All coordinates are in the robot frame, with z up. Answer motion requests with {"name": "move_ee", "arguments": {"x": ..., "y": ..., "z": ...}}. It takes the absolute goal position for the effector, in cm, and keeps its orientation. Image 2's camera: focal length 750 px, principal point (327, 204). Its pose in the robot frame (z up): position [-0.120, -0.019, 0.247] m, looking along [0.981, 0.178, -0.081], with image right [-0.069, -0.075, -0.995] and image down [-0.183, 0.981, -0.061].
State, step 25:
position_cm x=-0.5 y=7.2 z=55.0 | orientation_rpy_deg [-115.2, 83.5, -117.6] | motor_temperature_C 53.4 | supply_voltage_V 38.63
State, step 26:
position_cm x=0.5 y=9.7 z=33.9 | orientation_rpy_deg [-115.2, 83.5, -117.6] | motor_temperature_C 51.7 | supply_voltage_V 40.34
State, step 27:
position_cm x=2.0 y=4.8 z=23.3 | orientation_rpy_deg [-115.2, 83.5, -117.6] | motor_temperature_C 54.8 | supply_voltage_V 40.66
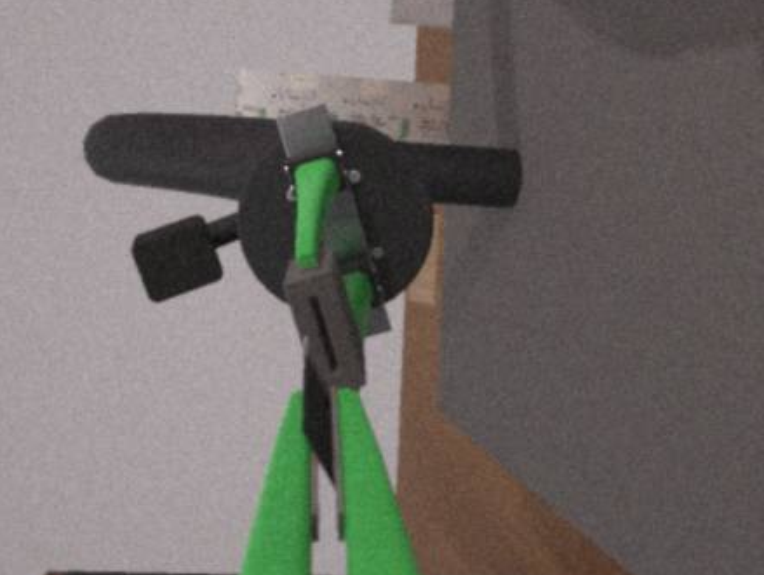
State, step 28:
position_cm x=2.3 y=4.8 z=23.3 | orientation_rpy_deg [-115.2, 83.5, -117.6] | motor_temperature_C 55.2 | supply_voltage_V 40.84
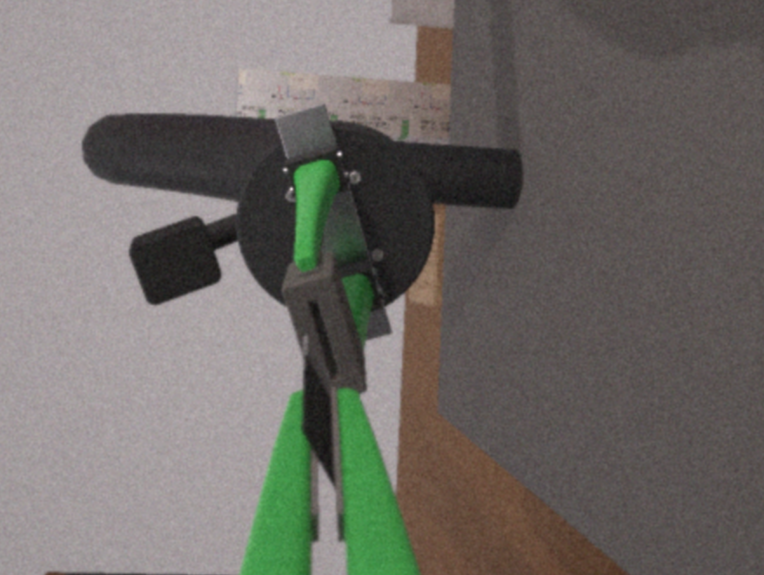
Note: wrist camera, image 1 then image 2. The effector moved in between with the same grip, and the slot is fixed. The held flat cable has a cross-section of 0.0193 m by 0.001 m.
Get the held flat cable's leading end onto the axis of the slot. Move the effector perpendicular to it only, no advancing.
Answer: {"name": "move_ee", "arguments": {"x": 2.3, "y": 4.6, "z": 23.4}}
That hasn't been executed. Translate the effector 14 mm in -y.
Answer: {"name": "move_ee", "arguments": {"x": 2.3, "y": 3.4, "z": 23.3}}
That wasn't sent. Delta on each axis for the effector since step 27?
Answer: x=0.3 y=0.0 z=0.0
